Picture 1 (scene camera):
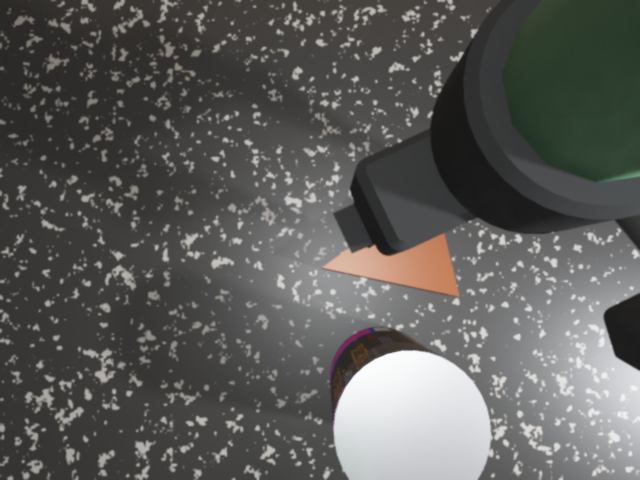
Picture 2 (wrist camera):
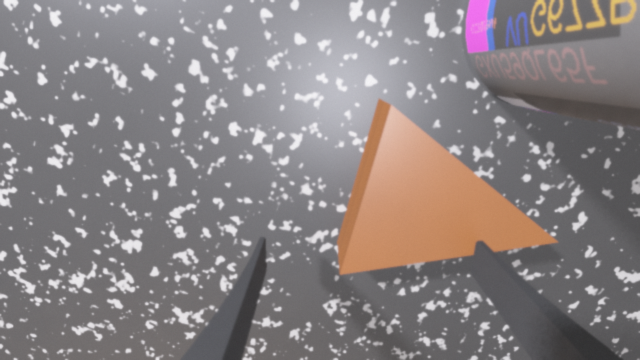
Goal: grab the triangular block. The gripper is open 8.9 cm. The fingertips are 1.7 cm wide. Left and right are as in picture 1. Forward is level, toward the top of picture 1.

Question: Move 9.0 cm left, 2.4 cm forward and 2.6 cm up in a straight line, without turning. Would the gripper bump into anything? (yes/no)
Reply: no
